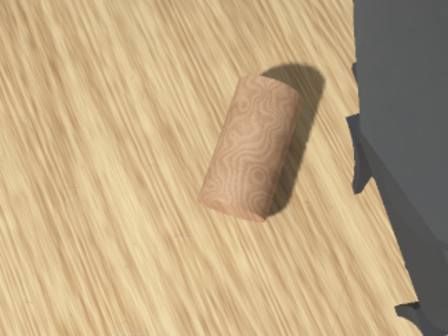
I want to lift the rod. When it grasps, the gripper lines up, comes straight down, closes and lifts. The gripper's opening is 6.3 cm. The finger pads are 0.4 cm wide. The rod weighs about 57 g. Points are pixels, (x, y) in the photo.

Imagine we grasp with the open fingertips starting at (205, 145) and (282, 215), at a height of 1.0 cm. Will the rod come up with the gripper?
Yes.
